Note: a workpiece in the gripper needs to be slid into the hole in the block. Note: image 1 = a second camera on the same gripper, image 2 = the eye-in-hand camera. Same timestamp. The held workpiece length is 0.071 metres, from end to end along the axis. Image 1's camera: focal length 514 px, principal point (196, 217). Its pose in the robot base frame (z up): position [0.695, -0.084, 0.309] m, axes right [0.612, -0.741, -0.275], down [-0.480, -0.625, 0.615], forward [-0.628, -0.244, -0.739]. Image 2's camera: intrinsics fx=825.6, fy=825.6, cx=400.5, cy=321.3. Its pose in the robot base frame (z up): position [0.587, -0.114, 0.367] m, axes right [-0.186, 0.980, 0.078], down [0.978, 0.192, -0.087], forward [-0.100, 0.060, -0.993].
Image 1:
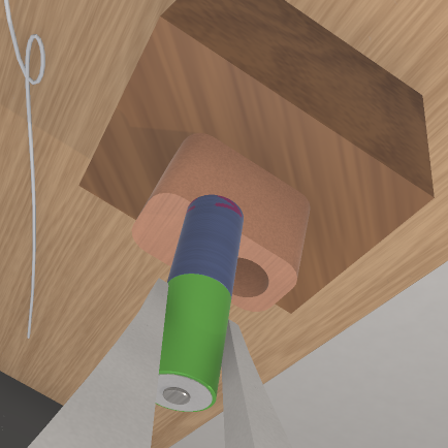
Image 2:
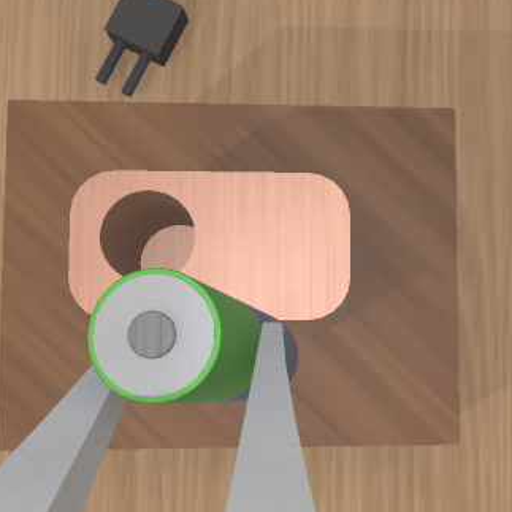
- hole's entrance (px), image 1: (241, 278)
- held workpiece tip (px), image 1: (215, 216)
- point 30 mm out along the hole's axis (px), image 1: (224, 333)
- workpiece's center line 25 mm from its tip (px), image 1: (204, 267)
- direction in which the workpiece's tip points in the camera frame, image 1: [0.17, -0.68, 0.72]
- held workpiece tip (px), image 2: (254, 357)
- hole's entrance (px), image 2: (147, 236)
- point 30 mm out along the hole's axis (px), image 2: (116, 209)
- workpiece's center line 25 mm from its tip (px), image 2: (228, 351)
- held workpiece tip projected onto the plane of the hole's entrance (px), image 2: (259, 358)
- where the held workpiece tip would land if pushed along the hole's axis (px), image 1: (222, 198)
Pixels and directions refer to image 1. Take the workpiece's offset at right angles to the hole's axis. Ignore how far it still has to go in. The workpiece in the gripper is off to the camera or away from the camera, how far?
To the camera, 37.7 mm.
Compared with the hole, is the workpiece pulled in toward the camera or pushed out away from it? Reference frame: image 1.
Pulled in
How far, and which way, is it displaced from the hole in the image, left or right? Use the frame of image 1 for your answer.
17.6 mm left
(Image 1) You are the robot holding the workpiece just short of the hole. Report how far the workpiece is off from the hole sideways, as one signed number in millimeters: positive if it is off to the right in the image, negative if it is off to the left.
-17.6 mm
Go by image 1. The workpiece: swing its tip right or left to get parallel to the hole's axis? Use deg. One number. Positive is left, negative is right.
-7
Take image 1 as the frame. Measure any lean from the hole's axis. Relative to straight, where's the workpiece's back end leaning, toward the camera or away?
It's leaning away from the camera.
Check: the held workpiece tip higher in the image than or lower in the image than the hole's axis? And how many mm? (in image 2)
30.7 mm lower
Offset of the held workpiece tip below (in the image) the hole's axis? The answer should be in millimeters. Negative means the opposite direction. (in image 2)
30.7
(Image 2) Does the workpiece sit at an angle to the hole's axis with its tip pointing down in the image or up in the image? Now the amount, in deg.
0 deg
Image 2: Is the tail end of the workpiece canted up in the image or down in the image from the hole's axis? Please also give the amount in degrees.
0 deg
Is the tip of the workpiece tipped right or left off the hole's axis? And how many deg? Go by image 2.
7 deg right
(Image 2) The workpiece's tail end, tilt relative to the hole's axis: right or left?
left
